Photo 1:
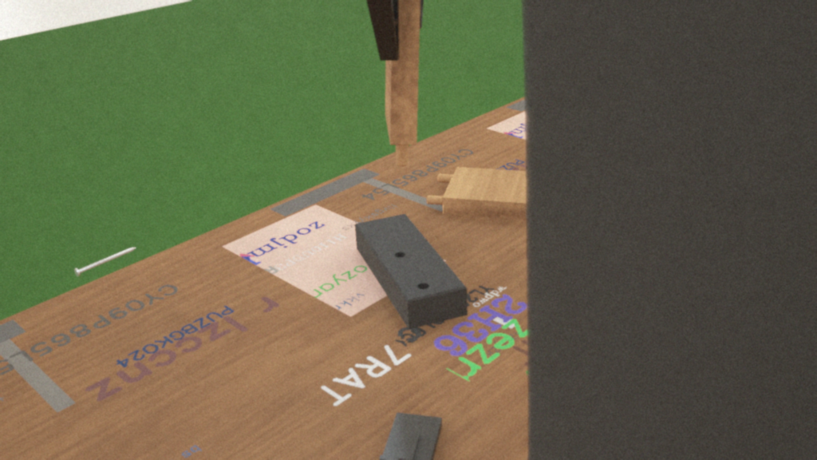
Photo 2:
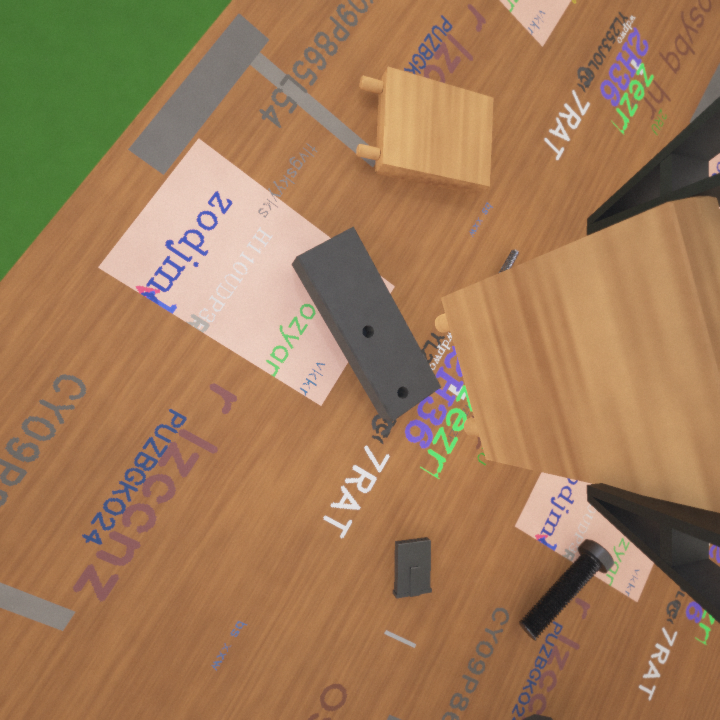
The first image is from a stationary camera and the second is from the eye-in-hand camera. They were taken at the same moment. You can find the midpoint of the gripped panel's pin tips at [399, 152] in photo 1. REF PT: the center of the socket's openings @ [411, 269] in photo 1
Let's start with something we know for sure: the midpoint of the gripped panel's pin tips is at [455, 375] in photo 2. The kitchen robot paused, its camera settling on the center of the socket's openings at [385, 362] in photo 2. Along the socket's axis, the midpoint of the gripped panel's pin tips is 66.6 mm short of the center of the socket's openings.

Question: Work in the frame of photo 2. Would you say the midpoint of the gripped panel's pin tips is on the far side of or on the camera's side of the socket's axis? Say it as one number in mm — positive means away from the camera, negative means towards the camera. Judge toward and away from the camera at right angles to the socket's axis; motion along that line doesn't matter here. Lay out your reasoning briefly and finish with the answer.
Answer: Photo 2: leading end at [455, 375], socket at [385, 362]
Photo 1: leading end at [399, 152], socket at [411, 269]
Let g be the gap along the axis, d the offset away from photo 2's camera, and s the offset downward in photo 2
s ≈ 4.1 mm
In photo 2 it looks 22.6 mm out along the axis: 0.37 g + 0.93 d - 0.03 s = 22.6
In photo 1 it looks 55.5 mm out along the axis: 0.86 g - 0.13 d - 0.5 s = 55.5
Solving: g = 66.6 mm, d = -2.1 mm
So: -2.1

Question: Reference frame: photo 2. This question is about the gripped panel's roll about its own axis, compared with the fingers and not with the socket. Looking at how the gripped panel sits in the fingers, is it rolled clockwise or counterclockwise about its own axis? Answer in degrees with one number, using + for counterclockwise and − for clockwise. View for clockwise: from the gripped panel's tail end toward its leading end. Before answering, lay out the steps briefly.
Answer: Across its leading end, its midline runs from [439, 315] to [472, 434]
Square in the fingers, that would run from [452, 314] to [458, 438]
So it's rolled about 15° counterclockwise
So: +15

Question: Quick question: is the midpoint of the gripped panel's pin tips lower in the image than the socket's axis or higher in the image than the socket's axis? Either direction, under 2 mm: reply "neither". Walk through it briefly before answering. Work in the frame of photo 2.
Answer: Leading end at [455, 375], socket at [385, 362]
Gap along the axis ≈ 66.6 mm
Pushed straight in, it lands at [381, 370]
Its miss has a component of 8.5 px down in the image
Scale that way ≈ 2.08 px/mm
Offset = 8.5 / 2.08 = 4.1 mm
So: lower

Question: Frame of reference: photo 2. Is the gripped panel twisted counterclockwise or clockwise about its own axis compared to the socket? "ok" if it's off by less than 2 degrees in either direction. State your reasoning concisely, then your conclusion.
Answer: Across its leading end, its midline runs from [439, 315] to [472, 434]
Matched to the socket, that would run from [425, 321] to [485, 427]
So it's rolled about 16° clockwise
So: clockwise

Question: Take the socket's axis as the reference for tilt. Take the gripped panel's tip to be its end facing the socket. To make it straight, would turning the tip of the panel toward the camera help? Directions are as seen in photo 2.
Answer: No
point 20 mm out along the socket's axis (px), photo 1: [409, 235]
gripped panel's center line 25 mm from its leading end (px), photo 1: [400, 101]
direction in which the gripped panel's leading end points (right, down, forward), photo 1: [-0.02, 0.91, 0.41]
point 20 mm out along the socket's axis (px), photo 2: [402, 362]
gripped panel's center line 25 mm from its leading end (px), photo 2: [509, 370]
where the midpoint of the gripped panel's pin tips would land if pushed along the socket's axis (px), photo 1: [405, 273]
